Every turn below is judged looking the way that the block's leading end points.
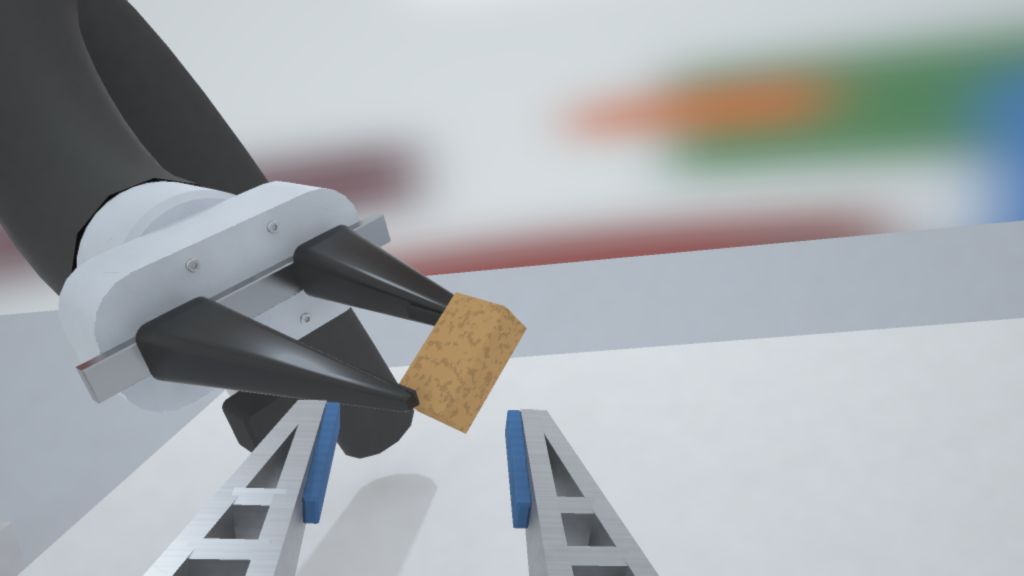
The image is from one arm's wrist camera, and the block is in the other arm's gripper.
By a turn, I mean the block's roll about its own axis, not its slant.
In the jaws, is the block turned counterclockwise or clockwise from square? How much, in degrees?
30 degrees clockwise
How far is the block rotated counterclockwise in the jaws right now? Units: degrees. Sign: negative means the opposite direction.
-30
